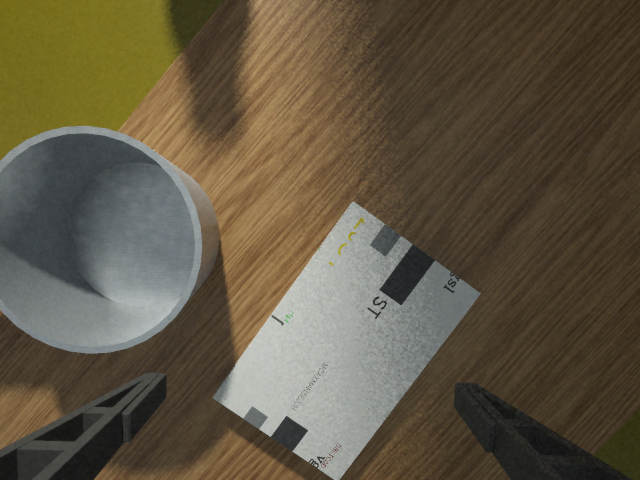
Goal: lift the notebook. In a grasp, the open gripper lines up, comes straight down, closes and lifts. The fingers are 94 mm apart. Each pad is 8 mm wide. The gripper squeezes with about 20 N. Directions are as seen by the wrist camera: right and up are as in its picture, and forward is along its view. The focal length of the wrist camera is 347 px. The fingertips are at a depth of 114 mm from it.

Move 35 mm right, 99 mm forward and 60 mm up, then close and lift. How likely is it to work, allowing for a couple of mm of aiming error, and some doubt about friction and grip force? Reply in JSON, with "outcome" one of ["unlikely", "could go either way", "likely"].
{"outcome": "unlikely"}

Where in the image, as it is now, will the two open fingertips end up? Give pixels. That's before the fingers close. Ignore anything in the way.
(295, 219) and (448, 225)

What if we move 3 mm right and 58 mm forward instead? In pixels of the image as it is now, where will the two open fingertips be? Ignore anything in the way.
(223, 336) and (414, 342)

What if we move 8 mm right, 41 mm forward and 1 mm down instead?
(225, 347) and (436, 354)

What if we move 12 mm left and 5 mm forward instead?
(137, 379) and (412, 387)

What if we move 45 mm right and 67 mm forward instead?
(311, 331) and (491, 337)

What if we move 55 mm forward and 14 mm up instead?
(217, 309) and (410, 316)

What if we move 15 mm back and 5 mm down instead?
(143, 424) and (474, 434)
